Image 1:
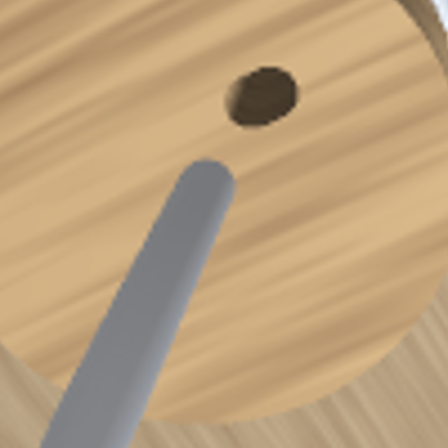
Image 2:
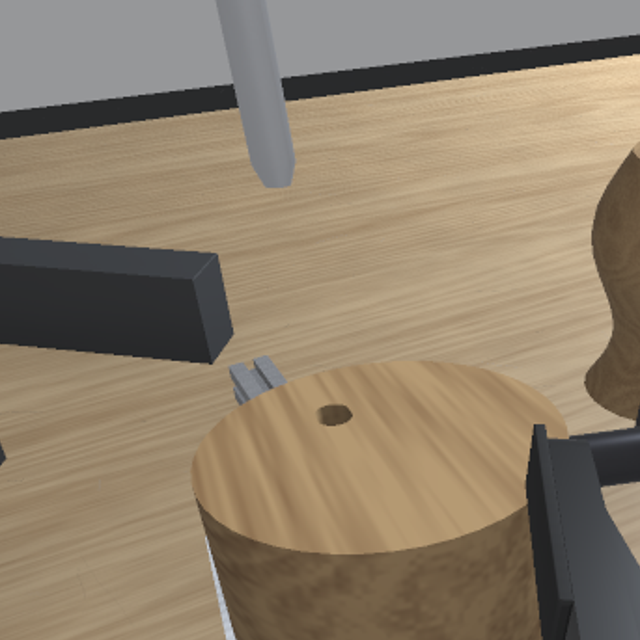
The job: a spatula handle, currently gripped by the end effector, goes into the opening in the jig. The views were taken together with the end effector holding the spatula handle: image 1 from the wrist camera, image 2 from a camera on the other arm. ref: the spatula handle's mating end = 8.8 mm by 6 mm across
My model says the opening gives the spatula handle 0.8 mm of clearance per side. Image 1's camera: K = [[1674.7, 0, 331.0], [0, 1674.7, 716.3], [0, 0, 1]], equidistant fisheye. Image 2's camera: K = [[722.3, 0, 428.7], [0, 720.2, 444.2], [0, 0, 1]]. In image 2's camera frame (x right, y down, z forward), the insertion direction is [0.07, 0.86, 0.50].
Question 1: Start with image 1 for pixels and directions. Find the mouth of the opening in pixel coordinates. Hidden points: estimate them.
(260, 97)
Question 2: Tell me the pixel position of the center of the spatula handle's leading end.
(206, 186)
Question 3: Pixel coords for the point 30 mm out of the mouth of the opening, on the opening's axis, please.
(241, 162)
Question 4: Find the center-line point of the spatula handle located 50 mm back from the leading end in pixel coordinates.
(121, 364)
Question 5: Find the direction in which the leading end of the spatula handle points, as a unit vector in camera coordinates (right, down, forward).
[0.07, -0.57, 0.82]
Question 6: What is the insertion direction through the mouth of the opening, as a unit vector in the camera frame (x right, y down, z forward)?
[0.04, -0.59, 0.81]
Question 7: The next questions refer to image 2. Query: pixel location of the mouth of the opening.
(333, 414)
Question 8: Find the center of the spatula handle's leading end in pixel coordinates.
(278, 185)
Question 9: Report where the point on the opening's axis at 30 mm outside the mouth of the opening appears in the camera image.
(312, 280)
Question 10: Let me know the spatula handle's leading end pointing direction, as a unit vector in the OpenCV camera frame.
[0.10, 0.84, 0.53]
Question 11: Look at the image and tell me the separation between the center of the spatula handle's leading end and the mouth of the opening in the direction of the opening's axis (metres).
0.0486 m
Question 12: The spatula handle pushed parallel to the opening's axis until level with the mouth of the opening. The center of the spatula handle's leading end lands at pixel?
(317, 419)
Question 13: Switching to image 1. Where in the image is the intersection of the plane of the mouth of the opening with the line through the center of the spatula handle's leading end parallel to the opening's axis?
(244, 75)
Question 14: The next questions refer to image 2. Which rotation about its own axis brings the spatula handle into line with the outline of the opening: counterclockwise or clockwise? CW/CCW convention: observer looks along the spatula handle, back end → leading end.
clockwise
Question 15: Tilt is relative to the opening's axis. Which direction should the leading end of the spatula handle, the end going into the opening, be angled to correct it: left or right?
left
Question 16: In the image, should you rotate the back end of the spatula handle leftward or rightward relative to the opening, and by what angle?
Rightward, 2°
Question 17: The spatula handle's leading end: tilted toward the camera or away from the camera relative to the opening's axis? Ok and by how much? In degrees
away, 1°
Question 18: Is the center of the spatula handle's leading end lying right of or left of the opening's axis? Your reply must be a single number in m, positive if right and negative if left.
-0.0036
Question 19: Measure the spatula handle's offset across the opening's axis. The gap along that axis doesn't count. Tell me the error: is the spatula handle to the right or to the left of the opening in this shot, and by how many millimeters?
To the left, 3.6 millimeters
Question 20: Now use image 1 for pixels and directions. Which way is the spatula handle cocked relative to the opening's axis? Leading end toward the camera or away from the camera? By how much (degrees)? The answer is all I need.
away, 1°
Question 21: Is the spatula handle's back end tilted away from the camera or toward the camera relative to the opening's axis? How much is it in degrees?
toward, 1°
